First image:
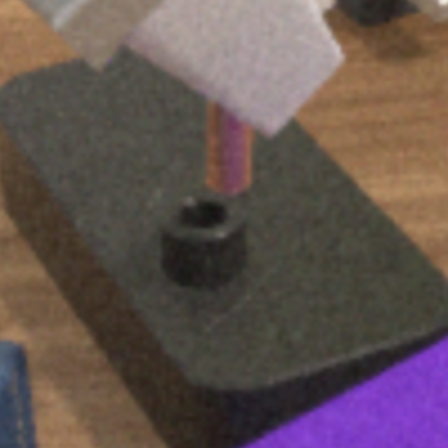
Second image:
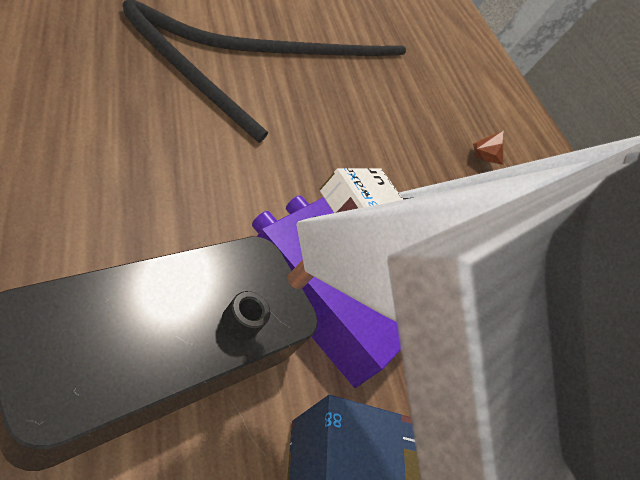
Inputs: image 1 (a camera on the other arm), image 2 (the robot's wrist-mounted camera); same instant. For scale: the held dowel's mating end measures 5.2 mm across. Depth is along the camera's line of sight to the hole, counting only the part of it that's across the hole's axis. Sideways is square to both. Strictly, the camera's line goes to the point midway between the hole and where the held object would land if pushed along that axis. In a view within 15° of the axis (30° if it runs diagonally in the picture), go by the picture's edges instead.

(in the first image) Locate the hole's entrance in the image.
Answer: [202, 212]
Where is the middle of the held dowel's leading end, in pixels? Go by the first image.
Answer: [228, 184]
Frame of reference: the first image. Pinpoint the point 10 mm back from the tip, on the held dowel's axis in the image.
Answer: [230, 118]
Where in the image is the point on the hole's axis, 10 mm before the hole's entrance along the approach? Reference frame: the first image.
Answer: [198, 145]
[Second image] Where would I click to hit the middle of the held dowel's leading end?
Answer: [294, 282]
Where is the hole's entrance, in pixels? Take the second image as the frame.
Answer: [251, 308]
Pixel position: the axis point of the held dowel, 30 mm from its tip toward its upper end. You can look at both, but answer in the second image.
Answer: [364, 211]
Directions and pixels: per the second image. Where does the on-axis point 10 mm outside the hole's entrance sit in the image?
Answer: [267, 289]
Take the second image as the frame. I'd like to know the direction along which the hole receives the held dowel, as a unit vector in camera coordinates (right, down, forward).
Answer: [-0.48, 0.56, 0.67]
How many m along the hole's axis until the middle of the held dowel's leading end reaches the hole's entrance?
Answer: 0.0097 m
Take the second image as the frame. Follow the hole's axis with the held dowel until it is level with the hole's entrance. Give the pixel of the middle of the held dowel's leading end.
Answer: [278, 300]
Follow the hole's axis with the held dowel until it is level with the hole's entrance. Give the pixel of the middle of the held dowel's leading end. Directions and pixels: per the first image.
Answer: [231, 249]
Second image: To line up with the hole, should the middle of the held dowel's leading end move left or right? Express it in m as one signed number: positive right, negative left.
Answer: -0.0041
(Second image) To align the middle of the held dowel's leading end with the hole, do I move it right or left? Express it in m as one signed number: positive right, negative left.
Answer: -0.0041
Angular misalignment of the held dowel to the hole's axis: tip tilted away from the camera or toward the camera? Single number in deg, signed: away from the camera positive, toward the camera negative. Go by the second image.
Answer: -7
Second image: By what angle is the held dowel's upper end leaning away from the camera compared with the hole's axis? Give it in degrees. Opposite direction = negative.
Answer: 7
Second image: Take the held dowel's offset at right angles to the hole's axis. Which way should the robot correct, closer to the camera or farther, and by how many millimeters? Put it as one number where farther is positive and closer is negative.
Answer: -8.1 mm
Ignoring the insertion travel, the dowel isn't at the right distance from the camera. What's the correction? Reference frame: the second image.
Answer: Bring it closer to the camera.
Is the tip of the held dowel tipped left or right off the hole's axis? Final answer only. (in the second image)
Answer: Left
